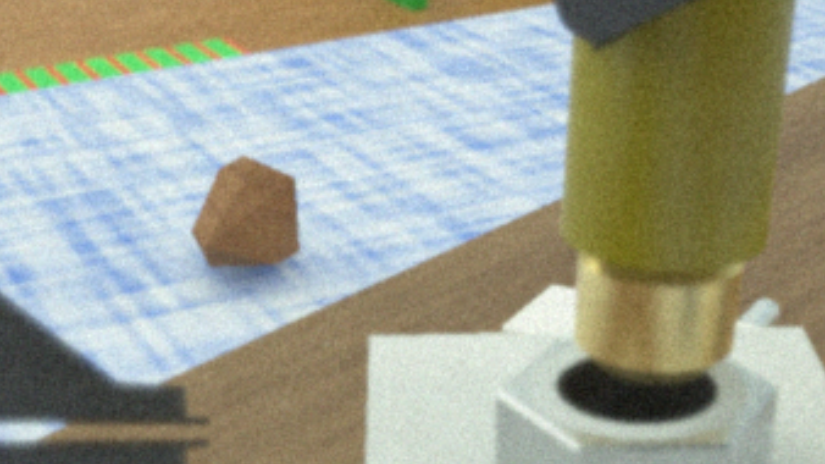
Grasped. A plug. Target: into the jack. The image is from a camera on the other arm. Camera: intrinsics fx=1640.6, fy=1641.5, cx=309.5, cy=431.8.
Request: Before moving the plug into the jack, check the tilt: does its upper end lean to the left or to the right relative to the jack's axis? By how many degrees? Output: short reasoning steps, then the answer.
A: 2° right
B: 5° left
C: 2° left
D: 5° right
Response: Lower end at [650, 360]
30 mm back along its center line: [676, 77]
If it were straight, that would be at [667, 79]
The difference has a component of 9.3 px to the right
At about 10.62 px/mm, that's 9.3 / 10.62 = 0.9 mm
Its upper end leans asin(0.9 / 30) = 2° that way, so its lower end points to the left
Answer: A
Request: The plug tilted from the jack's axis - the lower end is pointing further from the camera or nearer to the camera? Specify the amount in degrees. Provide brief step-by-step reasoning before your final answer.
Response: If it were straight, the plug would be seen about 64° from end-on
It's seen about 66° from end-on
Its upper end leans 66 - 64 = 2° further from the camera, so its lower end points nearer to the camera
Answer: 2° nearer
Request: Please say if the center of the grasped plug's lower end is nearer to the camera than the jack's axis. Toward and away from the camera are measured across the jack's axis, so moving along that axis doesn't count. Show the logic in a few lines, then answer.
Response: Lower end at [650, 360], jack at [636, 387]
Gap along the axis ≈ 1.9 mm
Pushed straight in, it lands at [649, 376]
Its miss has a component of 11.5 px further from the camera
Scale that way ≈ 4.32 px/mm
Offset = 11.5 / 4.32 = 2.7 mm
Answer: no
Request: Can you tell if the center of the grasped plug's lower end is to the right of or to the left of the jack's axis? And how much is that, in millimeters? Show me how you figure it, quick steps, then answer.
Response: Lower end at [650, 360], jack at [636, 387]
Gap along the axis ≈ 1.9 mm
Pushed straight in, it lands at [649, 376]
Its miss has a component of 12.8 px to the right
Scale that way ≈ 9.74 px/mm
Offset = 12.8 / 9.74 = 1.3 mm
Answer: 1.3 mm right
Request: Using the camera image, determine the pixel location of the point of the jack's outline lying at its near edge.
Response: [633, 425]
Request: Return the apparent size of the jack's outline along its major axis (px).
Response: 164
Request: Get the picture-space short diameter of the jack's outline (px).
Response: 73
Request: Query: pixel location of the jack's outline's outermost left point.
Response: [555, 383]
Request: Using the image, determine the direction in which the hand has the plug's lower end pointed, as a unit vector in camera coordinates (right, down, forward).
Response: [0.01, 0.89, 0.46]
